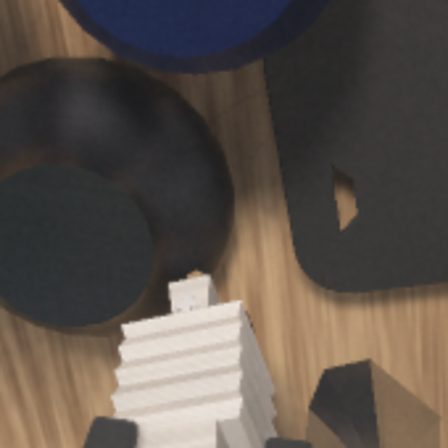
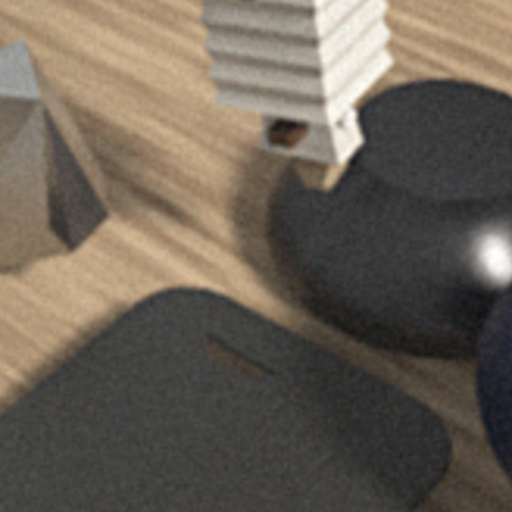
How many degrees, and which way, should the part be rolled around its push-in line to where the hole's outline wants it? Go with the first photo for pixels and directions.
6° clockwise.
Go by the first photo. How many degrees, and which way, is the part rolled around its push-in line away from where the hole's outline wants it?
6° counterclockwise.
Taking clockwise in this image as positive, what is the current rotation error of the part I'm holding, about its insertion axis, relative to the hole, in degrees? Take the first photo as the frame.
-6°
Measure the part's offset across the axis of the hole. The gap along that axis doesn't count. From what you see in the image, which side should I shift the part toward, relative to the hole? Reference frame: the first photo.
The right
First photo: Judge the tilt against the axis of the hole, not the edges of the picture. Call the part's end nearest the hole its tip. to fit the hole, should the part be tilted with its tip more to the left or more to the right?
right
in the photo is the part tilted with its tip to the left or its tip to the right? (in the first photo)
left
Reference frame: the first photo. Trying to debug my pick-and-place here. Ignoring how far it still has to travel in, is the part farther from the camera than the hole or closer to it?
Farther
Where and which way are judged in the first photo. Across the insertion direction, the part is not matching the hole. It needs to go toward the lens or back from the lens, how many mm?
Toward the lens, 9.5 mm.
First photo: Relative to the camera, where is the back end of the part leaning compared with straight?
Away from the camera
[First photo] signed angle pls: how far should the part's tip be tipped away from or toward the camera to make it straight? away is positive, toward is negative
+11°
